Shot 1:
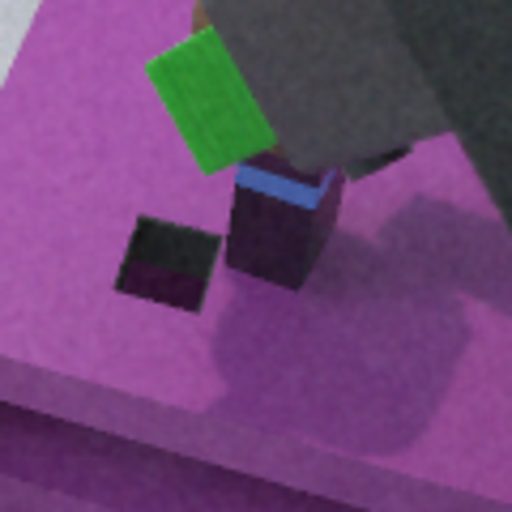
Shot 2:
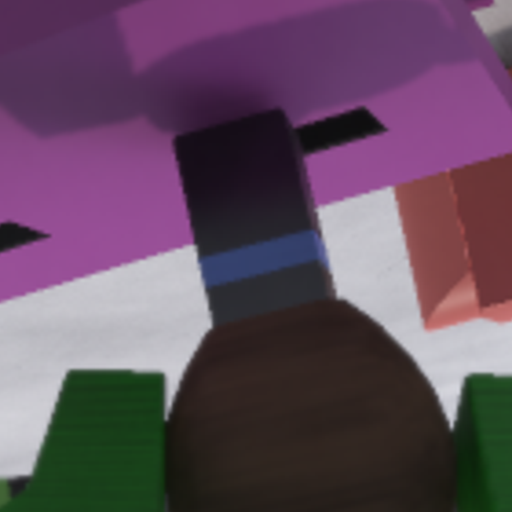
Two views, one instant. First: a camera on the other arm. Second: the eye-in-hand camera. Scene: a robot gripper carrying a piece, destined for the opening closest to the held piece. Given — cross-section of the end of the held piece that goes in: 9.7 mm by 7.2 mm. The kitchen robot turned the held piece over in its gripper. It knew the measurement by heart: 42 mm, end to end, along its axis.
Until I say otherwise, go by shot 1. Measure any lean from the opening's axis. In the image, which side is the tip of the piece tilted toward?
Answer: Right

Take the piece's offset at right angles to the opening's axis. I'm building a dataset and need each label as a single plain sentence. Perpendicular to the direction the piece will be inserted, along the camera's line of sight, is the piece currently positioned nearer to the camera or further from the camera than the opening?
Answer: It is positioned further from the camera.

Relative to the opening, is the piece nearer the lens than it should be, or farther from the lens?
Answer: Farther

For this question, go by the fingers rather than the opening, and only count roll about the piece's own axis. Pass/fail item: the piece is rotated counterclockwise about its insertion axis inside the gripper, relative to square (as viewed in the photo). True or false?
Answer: True

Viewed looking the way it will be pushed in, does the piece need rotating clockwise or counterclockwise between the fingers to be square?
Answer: clockwise

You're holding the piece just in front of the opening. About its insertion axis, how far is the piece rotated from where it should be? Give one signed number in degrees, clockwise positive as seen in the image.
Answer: +10°

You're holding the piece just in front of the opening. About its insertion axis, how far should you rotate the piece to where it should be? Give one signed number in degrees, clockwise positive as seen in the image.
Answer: -10°

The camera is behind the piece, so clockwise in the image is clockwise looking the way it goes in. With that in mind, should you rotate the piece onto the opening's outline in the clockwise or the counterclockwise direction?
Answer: Rotate it in the counterclockwise direction.

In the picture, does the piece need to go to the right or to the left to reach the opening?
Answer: It needs to go to the left.

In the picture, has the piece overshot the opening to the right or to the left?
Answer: It has overshot to the right.
